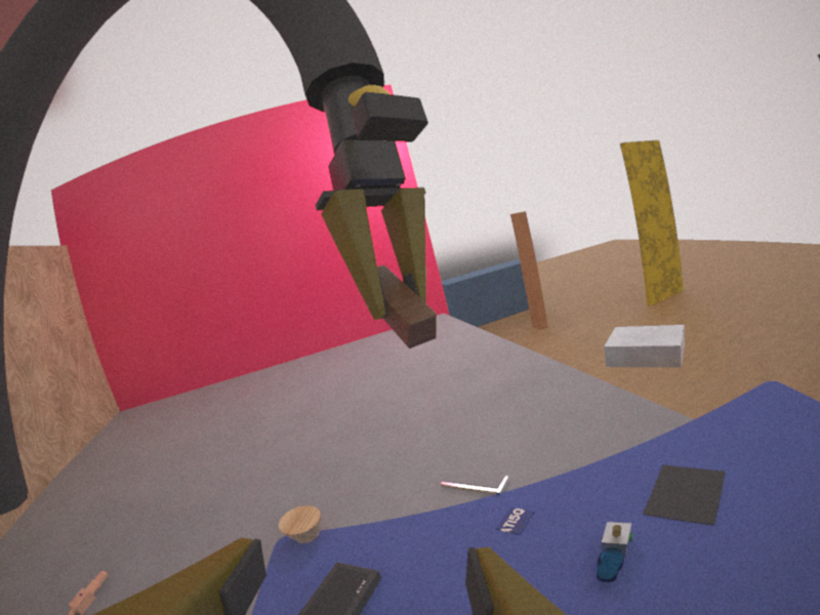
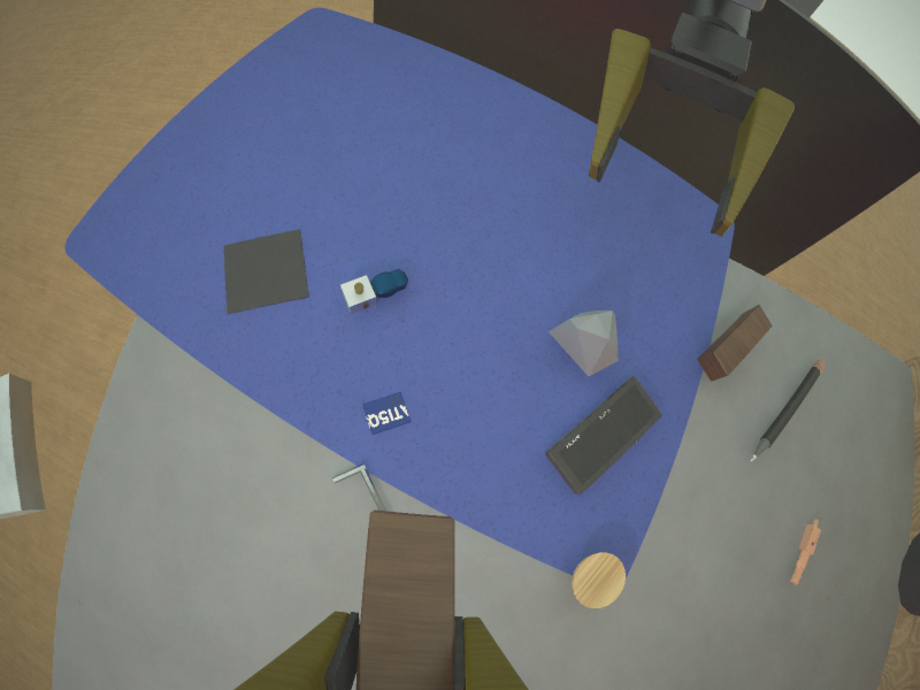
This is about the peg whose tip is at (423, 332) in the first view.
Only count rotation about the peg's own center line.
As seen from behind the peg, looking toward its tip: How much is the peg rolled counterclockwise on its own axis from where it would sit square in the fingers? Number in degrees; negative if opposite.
-10

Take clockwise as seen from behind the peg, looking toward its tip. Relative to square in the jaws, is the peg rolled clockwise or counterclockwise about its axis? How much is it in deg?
10 degrees clockwise

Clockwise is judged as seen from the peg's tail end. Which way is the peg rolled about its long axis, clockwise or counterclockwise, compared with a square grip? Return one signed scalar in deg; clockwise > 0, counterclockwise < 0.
10

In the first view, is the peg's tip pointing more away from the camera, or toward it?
Toward

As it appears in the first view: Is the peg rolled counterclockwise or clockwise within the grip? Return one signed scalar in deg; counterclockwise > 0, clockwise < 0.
10
